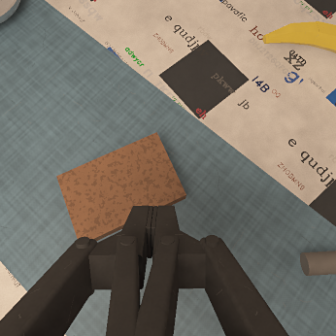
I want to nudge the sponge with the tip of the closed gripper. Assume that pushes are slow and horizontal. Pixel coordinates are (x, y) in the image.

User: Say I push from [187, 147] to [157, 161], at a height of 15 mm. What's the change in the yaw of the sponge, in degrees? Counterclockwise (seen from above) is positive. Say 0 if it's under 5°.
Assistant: 0
